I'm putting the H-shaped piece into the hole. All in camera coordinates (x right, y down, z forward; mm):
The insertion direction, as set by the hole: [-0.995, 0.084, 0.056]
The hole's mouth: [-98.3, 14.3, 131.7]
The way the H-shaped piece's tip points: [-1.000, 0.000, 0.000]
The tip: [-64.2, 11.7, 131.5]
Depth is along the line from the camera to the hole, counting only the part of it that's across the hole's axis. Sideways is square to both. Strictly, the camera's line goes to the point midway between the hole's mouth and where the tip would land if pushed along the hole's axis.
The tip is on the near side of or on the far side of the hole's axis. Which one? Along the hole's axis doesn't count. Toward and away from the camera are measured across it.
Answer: far side
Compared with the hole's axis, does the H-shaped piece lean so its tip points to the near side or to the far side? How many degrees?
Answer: near side, 3°
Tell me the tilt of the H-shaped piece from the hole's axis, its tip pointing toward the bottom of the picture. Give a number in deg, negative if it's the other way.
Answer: -5
